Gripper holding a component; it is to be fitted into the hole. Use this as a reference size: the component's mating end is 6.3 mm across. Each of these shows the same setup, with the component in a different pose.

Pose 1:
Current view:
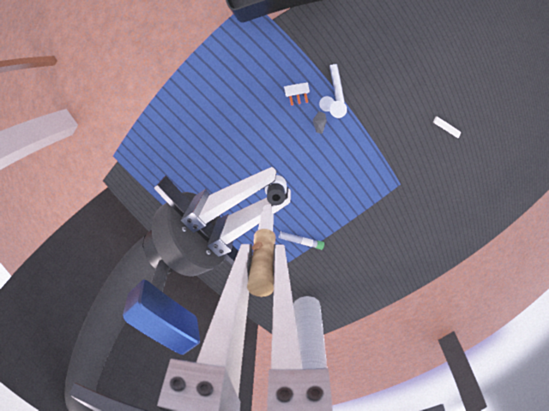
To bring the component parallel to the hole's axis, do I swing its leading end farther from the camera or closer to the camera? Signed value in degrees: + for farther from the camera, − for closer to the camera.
-3
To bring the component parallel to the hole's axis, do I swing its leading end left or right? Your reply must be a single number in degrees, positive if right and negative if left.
-2
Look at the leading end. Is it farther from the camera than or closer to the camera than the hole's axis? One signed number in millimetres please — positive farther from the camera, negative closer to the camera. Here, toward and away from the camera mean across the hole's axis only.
-1.3
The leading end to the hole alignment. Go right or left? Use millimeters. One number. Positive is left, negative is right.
-6.3
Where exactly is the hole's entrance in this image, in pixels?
(276, 197)

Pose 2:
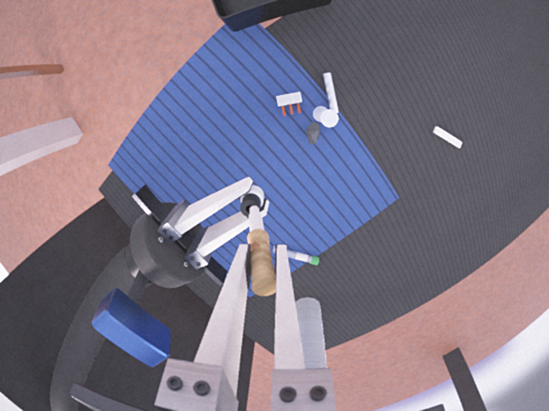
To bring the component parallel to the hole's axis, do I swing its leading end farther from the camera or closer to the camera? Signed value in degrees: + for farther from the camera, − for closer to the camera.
-2
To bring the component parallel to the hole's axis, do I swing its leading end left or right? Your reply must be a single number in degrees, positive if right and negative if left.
9
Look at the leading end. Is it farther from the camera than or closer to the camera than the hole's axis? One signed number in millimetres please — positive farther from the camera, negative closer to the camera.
-2.1
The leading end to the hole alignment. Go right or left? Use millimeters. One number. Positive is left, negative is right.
3.1
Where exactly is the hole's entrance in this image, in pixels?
(250, 209)

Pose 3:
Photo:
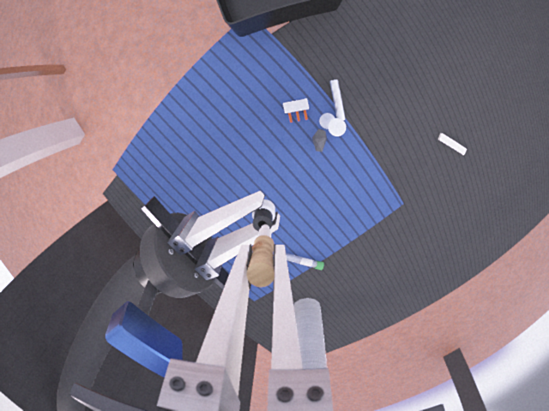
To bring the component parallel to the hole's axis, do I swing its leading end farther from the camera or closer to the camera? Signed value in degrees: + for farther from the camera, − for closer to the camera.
-18
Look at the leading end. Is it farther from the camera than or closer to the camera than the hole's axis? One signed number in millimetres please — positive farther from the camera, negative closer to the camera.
3.0
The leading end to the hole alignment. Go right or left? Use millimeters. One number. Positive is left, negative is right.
2.7
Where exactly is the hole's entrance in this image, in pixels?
(262, 224)

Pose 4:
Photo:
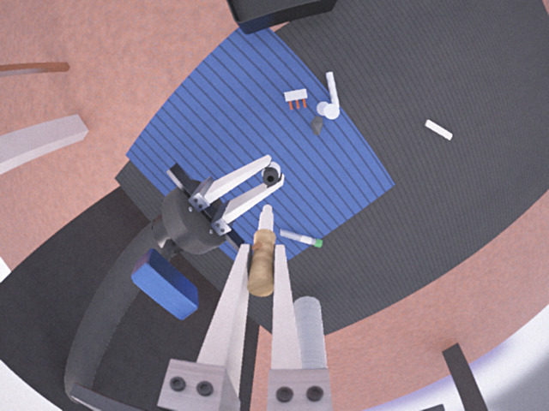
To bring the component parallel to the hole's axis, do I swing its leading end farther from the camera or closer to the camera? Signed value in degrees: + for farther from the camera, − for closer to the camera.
0
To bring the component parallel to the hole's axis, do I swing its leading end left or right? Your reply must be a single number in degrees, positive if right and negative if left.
0
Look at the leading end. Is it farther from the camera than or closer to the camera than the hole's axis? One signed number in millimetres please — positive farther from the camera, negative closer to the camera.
0.0
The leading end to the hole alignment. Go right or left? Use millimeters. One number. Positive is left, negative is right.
0.0
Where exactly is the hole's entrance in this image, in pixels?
(270, 178)

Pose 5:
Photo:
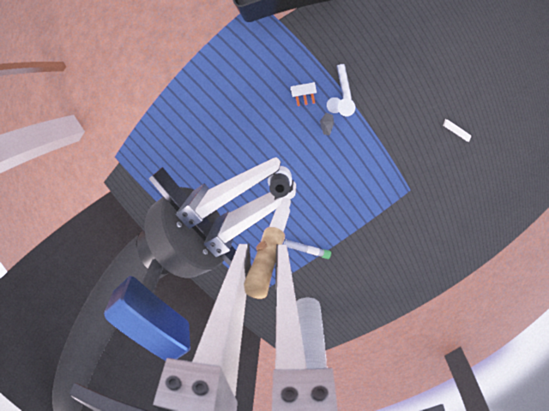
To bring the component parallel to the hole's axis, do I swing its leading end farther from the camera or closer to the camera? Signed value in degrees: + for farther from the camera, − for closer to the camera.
8
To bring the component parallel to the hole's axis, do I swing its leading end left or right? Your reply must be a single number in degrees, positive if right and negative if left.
-13
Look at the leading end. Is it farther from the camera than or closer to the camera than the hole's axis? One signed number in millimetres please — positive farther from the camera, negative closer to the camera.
7.2
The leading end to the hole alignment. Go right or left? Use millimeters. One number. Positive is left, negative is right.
4.4
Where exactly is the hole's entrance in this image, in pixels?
(279, 188)
